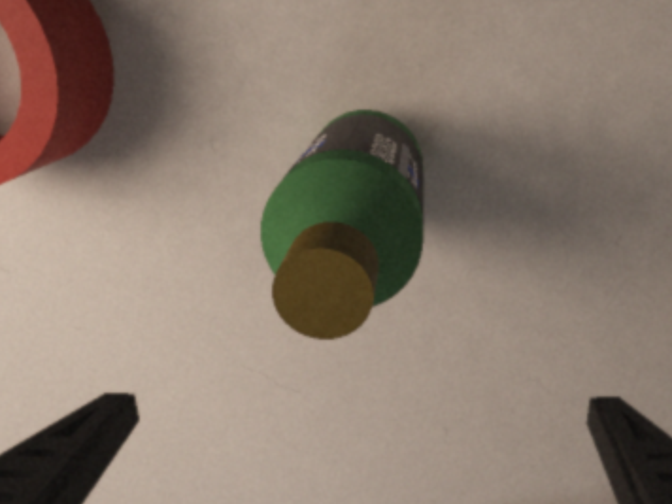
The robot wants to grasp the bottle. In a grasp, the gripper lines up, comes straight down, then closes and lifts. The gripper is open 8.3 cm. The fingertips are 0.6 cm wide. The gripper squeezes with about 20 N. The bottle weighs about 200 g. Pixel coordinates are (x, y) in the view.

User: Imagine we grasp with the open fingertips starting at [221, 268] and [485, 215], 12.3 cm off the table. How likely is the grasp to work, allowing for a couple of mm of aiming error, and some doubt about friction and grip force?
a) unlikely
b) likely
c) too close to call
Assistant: c
